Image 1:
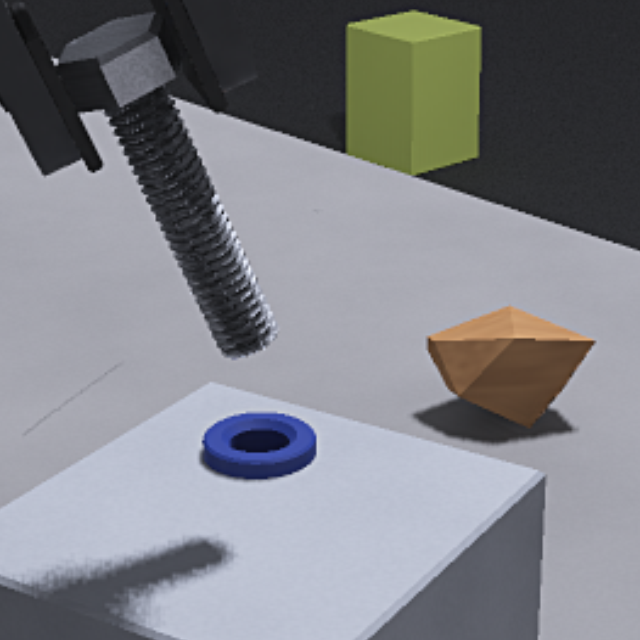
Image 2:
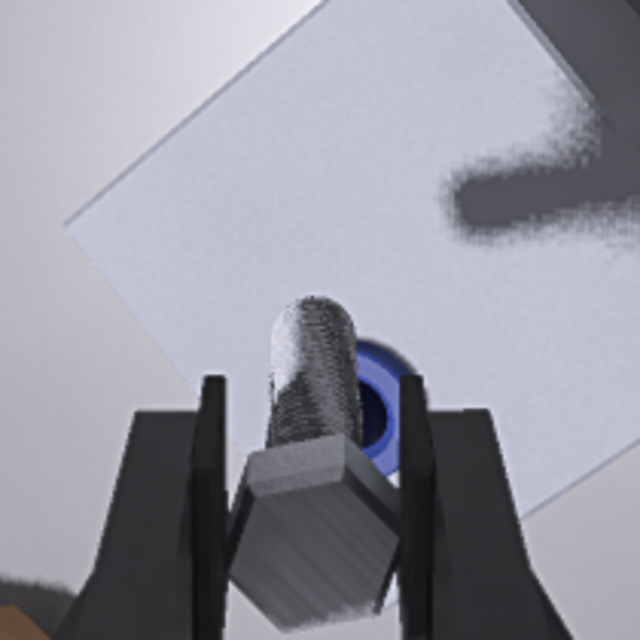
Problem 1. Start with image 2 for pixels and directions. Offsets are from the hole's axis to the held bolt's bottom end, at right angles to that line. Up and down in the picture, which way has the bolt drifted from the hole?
Up
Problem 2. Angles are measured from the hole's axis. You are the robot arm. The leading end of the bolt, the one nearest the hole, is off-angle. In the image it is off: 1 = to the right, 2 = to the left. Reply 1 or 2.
2
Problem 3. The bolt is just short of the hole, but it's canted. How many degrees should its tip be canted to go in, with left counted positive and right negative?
-22°
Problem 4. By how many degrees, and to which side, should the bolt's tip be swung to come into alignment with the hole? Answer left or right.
22 degrees, right
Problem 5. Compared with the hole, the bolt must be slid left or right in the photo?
Left
